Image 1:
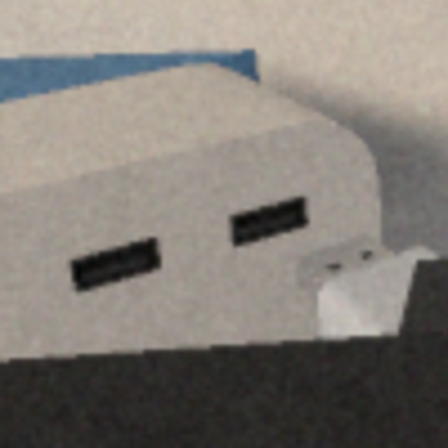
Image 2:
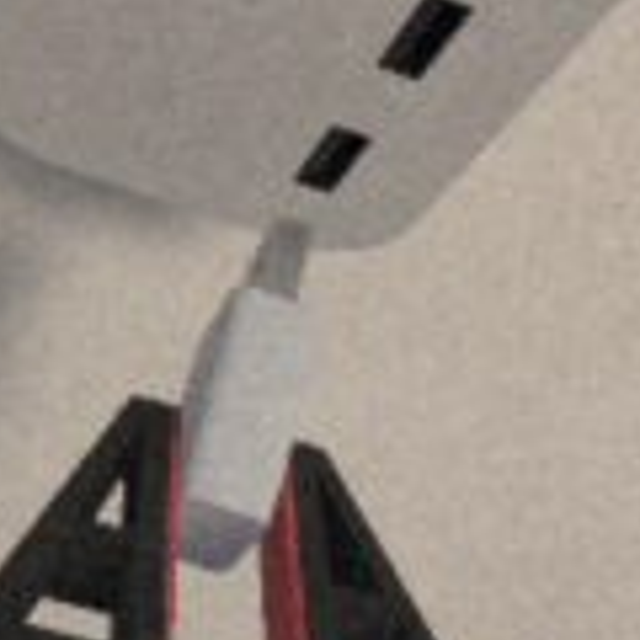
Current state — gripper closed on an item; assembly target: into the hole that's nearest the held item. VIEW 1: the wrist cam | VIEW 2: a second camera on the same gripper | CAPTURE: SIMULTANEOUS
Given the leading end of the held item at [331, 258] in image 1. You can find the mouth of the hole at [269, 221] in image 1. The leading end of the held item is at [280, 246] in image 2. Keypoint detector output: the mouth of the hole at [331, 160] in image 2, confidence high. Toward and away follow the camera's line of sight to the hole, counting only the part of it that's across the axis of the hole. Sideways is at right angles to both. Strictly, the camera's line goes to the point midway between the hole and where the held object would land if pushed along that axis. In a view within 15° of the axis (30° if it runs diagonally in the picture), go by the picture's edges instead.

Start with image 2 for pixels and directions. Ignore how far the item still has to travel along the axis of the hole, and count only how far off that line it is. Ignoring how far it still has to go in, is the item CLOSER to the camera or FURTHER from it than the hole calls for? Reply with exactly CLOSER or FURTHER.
FURTHER
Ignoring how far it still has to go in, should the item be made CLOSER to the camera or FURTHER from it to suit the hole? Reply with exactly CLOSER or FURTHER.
CLOSER
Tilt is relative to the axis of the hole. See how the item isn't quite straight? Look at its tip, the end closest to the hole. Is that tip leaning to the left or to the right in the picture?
Right
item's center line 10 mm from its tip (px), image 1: [368, 287]
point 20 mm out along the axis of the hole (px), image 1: [337, 267]
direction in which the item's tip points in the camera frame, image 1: [-0.56, -0.41, 0.72]
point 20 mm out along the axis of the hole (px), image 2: [307, 304]
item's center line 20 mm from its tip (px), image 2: [240, 393]
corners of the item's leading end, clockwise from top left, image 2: [278, 212], [315, 226], [282, 277], [247, 264]
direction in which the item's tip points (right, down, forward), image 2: [0.25, -0.84, 0.48]
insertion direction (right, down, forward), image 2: [0.18, -0.87, 0.46]
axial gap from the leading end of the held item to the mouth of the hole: 11.1 mm
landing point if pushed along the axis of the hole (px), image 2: [294, 169]
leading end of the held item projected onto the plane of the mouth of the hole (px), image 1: [295, 233]
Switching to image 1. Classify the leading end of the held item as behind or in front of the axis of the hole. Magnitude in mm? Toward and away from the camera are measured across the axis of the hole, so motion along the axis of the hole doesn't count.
5.0 mm behind
